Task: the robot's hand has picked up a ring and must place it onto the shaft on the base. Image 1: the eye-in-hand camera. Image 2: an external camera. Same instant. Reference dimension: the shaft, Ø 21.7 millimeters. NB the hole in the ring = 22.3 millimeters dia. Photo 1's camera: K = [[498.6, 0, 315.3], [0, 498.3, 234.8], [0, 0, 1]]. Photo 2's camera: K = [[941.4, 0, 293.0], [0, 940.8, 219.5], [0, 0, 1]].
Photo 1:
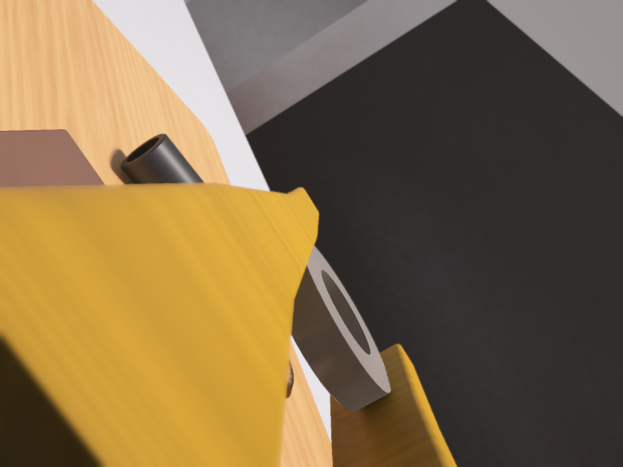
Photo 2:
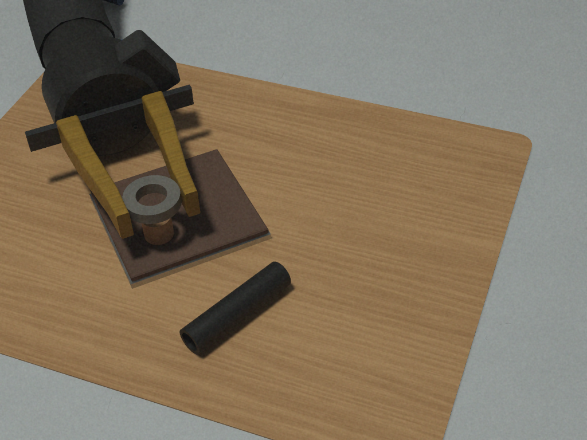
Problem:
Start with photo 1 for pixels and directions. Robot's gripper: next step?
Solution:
It's lined up and straight, so slide it straight on.
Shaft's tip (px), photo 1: (274, 351)
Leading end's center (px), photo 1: (313, 330)
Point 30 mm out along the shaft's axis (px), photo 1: (384, 288)
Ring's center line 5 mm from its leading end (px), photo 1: (331, 319)
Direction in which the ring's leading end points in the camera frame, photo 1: [-0.85, 0.51, 0.12]
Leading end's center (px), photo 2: (153, 203)
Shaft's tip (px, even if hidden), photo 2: (155, 214)
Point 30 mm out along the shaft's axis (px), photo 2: (149, 183)
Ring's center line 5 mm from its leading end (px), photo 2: (152, 198)
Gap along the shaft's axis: 0.0108 m
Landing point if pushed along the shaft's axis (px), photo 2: (155, 214)
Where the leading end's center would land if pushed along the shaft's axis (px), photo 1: (274, 352)
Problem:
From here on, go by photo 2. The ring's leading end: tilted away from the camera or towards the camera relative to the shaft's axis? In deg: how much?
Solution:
0.1 degrees away
